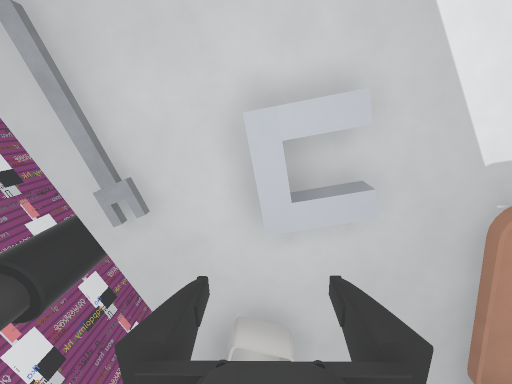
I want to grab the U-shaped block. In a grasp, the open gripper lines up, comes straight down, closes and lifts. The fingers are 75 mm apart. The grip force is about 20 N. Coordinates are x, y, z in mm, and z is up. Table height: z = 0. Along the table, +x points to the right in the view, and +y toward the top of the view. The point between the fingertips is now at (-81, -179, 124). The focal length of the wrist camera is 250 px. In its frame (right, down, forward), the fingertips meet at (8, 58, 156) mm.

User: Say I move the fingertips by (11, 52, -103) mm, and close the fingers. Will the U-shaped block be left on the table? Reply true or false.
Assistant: false
